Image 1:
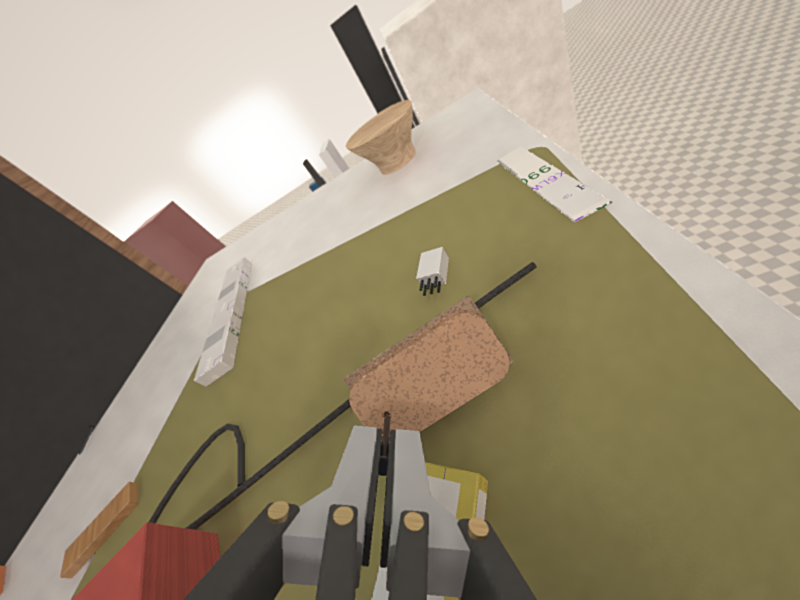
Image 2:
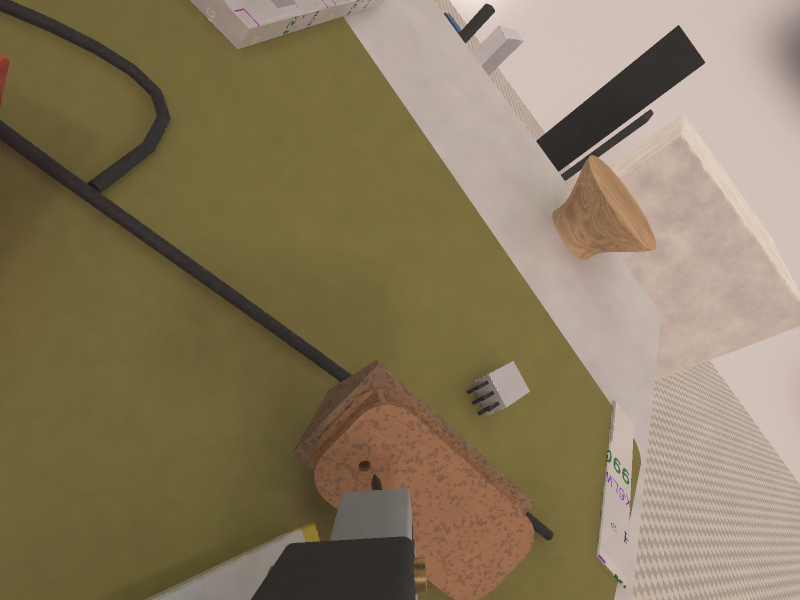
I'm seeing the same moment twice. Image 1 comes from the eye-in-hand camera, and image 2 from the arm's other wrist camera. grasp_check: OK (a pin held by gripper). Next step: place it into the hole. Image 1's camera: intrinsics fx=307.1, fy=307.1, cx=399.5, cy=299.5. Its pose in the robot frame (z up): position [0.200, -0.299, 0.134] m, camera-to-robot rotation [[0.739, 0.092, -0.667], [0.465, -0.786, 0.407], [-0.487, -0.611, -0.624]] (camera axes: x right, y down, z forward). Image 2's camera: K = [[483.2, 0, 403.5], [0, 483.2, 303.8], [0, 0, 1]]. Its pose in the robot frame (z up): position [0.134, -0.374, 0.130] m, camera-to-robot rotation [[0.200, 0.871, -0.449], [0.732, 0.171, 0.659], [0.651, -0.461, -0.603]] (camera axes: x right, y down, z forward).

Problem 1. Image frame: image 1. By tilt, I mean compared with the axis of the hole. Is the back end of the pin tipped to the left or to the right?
right
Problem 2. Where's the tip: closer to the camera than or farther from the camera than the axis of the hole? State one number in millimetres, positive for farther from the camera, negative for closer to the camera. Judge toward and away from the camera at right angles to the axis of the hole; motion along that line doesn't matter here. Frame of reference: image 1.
-2.4
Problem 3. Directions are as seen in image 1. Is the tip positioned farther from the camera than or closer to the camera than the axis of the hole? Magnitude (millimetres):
2.4 mm closer
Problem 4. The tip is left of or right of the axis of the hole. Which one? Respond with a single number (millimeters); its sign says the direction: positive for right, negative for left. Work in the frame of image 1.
0.4
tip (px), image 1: x=387, y=413
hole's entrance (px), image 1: x=386, y=415
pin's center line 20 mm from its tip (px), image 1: x=385, y=438
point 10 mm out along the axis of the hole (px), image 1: x=383, y=426
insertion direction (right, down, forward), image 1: [0.06, -0.07, 1.00]
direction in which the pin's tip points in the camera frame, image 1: [0.00, -0.07, 1.00]
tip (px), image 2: x=374, y=474
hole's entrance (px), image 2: x=364, y=467
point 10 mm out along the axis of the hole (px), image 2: x=367, y=486
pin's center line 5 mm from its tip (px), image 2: x=376, y=485
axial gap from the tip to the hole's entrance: 3.4 mm
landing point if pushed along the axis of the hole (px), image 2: x=373, y=468
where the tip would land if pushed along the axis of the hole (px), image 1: x=388, y=410
